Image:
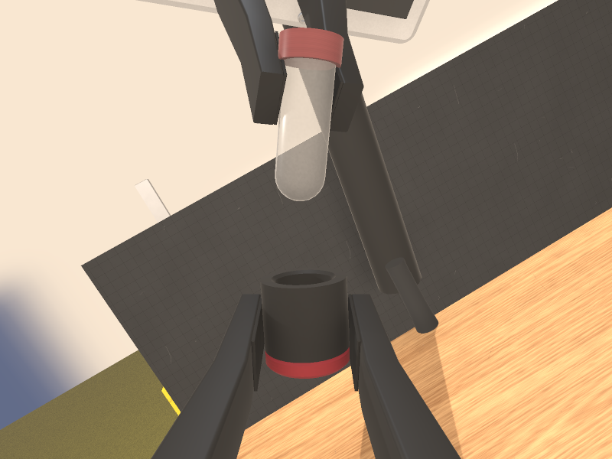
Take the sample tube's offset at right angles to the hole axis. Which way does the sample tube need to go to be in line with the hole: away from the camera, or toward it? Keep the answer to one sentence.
It needs to go toward the camera.

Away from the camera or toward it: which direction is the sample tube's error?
Away from the camera.

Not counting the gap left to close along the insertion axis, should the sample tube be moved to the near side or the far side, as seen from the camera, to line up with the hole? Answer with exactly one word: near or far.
near

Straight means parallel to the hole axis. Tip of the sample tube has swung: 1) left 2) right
1

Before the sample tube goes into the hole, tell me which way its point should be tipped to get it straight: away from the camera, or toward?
Toward
